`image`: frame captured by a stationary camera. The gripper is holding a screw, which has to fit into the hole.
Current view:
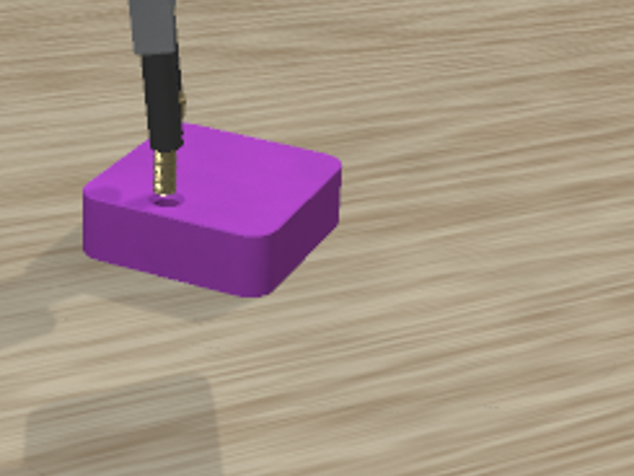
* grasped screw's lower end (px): (164,191)
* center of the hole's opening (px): (166,199)
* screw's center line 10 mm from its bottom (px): (165,163)
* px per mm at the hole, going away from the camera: 1.3
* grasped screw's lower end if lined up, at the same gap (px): (167,195)
